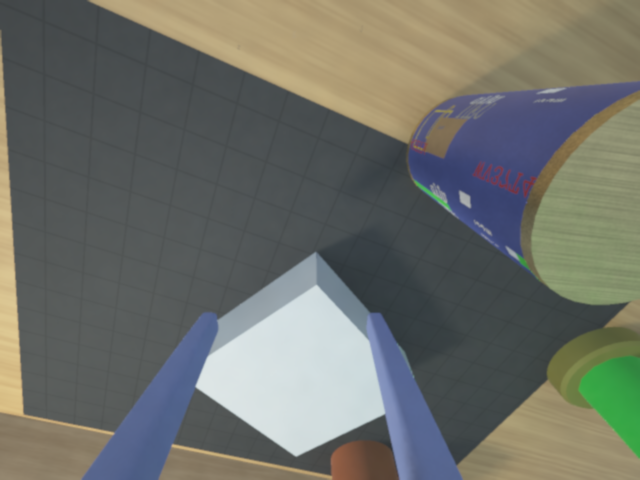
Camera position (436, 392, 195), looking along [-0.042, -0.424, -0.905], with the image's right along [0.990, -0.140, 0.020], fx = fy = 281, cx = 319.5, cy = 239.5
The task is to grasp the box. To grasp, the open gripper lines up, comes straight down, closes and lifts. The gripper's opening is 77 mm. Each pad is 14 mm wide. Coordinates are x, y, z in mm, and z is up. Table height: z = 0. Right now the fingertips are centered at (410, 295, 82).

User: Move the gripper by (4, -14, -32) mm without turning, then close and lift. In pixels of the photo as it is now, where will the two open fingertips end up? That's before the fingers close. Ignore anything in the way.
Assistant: (246, 303) and (366, 303)

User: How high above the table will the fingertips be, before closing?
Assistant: 49 mm

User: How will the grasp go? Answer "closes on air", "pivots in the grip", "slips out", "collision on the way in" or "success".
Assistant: closes on air

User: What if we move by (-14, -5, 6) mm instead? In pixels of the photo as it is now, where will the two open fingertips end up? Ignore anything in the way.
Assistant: (189, 340) and (341, 340)

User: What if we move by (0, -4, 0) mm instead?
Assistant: (220, 327) and (367, 327)

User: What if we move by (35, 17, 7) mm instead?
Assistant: (277, 293) and (442, 294)
